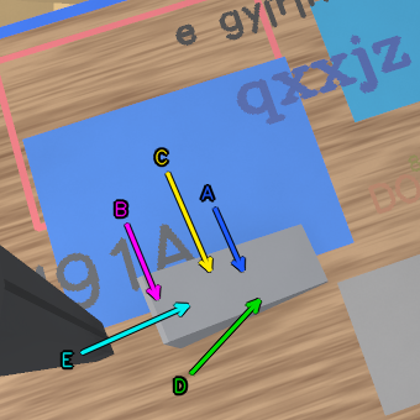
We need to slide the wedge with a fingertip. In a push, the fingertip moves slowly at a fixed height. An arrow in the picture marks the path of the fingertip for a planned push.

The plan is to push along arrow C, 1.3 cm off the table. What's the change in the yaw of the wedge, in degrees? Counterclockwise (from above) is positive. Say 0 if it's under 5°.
0
